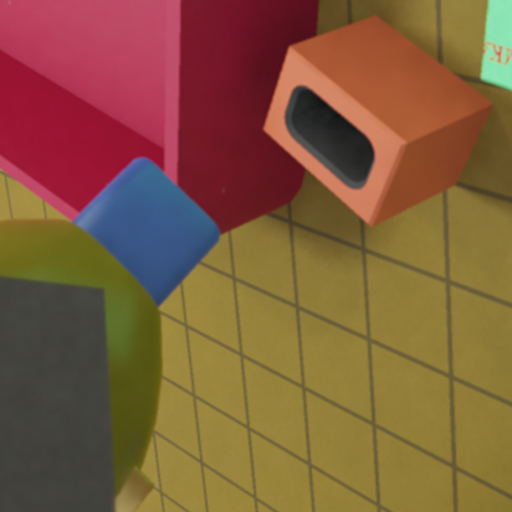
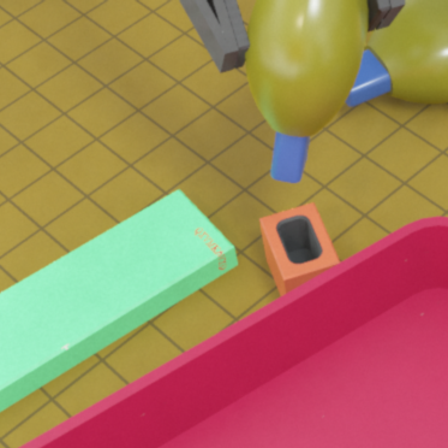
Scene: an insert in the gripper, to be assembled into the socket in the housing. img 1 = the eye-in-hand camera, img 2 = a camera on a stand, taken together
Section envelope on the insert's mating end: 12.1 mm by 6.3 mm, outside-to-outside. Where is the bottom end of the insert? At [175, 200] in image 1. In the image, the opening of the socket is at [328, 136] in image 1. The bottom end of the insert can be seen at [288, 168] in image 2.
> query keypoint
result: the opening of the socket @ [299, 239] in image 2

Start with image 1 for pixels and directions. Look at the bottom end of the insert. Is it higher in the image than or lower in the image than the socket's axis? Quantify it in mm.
0 mm
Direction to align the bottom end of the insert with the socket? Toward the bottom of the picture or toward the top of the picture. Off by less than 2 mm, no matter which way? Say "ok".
ok
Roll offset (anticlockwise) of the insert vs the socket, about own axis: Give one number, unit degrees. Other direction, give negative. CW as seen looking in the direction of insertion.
-26
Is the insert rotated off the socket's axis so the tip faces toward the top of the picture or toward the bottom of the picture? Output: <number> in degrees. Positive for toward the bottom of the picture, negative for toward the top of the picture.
-21
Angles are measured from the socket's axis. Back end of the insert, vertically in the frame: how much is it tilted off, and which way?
21°, down
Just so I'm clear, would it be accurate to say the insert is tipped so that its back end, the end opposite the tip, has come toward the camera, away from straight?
No
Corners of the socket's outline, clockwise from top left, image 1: [298, 83], [375, 148], [358, 191], [284, 126]
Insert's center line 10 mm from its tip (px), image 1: [112, 266]
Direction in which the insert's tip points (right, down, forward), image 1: [0.65, -0.61, 0.44]
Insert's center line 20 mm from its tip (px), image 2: [301, 78]
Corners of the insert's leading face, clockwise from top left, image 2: [278, 152], [306, 157], [299, 184], [269, 178]
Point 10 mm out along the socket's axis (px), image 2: [294, 209]
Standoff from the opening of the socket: 23 mm
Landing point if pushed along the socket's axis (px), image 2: [299, 239]
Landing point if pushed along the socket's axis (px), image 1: [327, 135]
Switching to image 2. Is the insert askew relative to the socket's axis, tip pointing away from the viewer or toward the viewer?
Toward
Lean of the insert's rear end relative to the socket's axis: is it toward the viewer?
No
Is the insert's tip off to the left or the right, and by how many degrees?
The left, 15°
